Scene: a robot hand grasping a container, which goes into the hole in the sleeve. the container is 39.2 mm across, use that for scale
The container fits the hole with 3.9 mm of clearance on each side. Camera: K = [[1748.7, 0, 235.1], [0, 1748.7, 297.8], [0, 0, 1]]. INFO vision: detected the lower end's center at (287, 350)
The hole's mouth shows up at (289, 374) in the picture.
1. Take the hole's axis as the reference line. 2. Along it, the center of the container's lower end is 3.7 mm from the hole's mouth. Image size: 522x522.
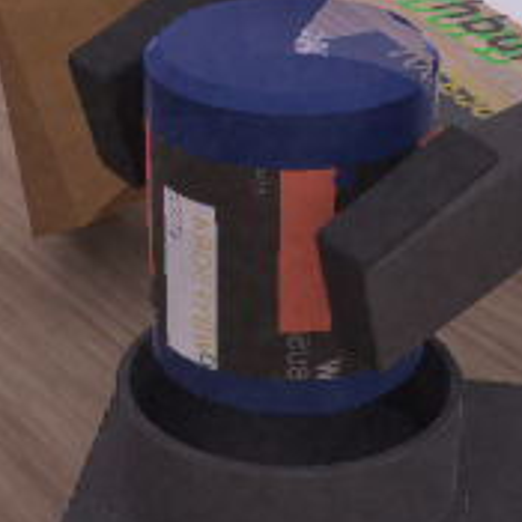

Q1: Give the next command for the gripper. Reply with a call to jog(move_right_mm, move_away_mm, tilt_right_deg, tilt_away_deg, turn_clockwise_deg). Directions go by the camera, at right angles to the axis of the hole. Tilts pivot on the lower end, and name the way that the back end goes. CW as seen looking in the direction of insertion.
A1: jog(0.4, -0.6, 0, 0, 0)
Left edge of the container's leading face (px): (166, 348)
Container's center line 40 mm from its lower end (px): (291, 96)
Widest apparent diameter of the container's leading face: 241 px
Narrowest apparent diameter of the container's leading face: 127 px
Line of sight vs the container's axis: 58°
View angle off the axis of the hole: 58°
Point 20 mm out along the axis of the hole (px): (291, 253)
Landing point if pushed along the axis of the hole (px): (286, 371)
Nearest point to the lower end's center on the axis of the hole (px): (289, 352)
